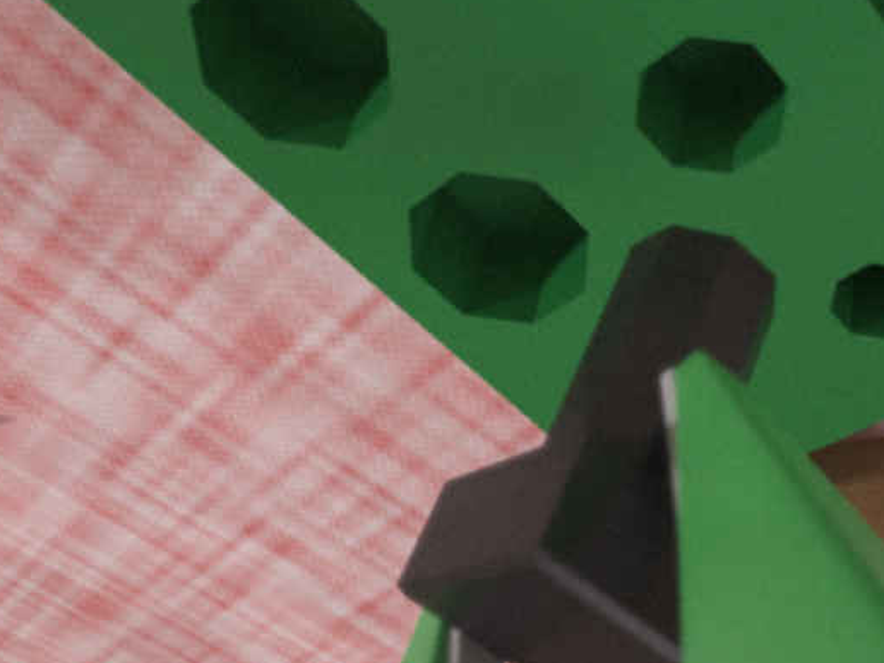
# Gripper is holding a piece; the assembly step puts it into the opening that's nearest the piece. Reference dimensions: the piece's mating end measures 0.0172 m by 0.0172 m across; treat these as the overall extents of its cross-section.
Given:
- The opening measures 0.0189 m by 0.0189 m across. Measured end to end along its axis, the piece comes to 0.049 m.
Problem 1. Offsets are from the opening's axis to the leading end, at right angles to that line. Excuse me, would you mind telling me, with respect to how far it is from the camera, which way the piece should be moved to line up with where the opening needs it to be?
Nearer the camera

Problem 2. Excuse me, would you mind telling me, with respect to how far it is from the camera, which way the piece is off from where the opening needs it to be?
Too far from the camera

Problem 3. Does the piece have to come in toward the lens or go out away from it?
in

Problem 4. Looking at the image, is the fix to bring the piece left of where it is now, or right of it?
The fix is to bring it left.

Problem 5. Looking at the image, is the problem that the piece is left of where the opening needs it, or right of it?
It's right of it.

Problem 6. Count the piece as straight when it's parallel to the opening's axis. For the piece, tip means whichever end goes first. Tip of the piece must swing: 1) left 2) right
1

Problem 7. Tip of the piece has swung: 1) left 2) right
2

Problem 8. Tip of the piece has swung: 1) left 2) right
2

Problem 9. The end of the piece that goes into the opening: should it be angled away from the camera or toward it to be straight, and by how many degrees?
Away from the camera, 12°

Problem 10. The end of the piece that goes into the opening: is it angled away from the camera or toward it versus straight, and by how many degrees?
Toward the camera, 12°

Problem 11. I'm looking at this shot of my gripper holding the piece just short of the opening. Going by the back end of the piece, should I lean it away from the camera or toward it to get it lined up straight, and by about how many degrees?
Toward the camera, 12°
